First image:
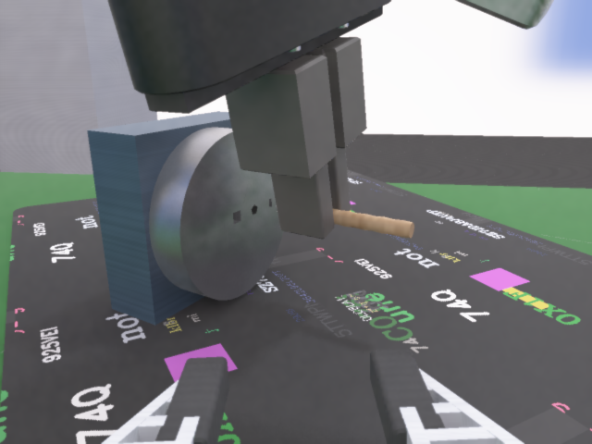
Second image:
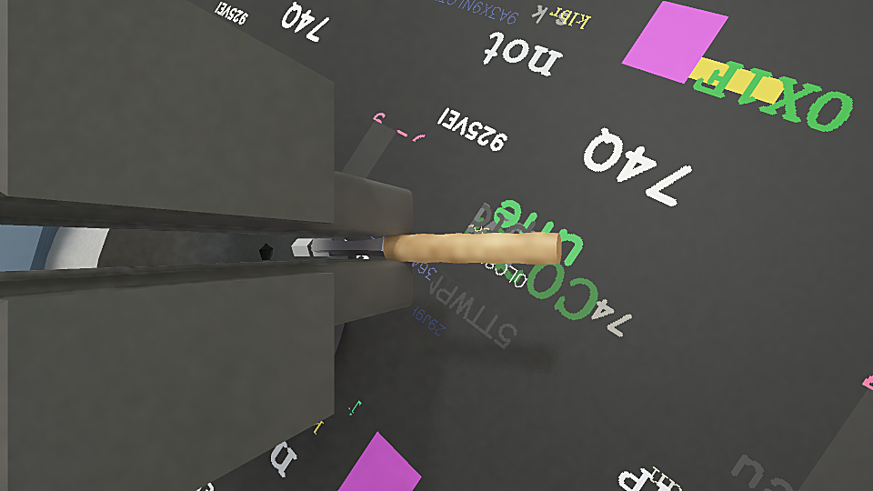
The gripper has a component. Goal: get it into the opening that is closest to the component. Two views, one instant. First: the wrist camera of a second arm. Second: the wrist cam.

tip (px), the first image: (278, 206)
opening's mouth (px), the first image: (254, 209)
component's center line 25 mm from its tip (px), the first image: (329, 215)
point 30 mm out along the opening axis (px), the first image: (312, 220)
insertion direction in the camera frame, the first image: [-0.85, -0.16, 0.50]
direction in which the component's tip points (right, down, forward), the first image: [-0.85, -0.16, 0.50]
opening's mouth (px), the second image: (266, 252)
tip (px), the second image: (297, 248)
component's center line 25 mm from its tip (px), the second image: (389, 248)
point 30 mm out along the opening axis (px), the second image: (366, 253)
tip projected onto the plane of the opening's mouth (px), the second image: (256, 248)
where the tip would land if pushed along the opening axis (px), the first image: (254, 202)
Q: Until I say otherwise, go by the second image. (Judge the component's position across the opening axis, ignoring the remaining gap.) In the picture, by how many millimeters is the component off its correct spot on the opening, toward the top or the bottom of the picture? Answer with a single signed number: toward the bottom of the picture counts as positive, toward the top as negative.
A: -1.2 mm
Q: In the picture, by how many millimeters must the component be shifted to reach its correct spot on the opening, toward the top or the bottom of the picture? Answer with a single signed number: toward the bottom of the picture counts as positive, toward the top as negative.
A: +1.2 mm
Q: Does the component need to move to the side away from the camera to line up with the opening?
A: Yes
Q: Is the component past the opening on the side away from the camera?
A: No
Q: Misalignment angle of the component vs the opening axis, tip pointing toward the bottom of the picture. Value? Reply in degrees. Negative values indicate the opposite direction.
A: 0
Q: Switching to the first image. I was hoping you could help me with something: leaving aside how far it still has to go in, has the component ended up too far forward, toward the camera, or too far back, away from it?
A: forward
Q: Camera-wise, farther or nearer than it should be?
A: Nearer
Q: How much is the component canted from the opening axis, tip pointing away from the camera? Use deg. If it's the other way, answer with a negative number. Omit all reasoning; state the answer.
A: 0
